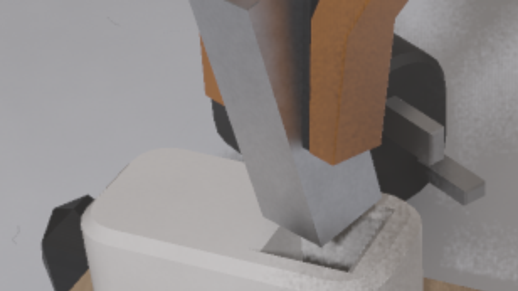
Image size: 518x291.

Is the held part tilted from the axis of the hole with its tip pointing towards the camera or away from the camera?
Away
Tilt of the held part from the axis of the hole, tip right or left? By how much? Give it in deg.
Right, 10°
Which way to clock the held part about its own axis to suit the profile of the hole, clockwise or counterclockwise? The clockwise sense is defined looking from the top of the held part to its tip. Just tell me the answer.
Counterclockwise
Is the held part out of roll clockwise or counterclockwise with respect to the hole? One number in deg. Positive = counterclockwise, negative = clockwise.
-23
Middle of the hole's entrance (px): (321, 228)
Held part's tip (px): (322, 207)
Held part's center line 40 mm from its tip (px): (260, 3)
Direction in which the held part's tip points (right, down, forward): [0.15, 0.65, 0.75]
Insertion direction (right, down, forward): [-0.02, 0.72, 0.69]
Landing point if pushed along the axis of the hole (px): (323, 226)
